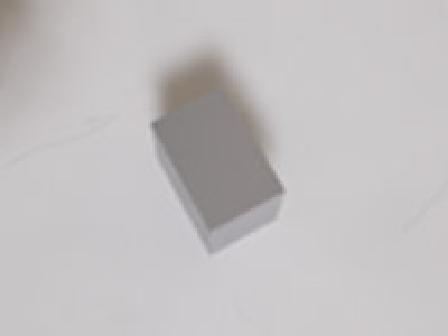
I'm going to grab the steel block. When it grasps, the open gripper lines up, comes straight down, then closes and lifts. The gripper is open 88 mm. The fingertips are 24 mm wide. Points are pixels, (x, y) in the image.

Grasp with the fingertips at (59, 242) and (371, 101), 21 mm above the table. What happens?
It's held firmly, and lifts cleanly.
